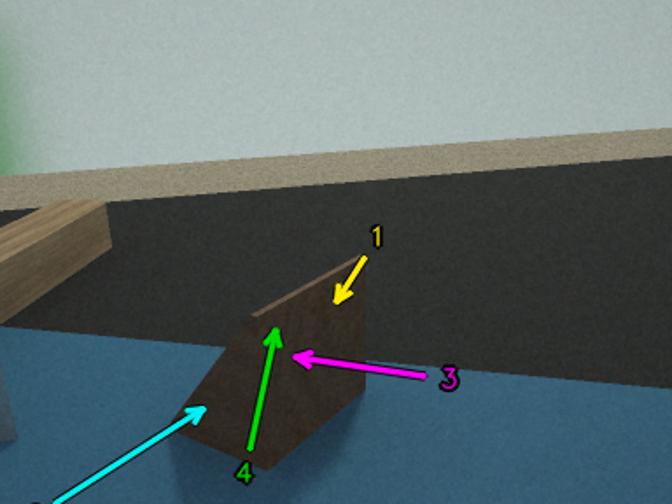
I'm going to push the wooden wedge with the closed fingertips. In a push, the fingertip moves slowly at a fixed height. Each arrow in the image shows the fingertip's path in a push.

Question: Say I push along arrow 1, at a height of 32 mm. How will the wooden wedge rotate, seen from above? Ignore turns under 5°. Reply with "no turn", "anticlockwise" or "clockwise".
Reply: clockwise
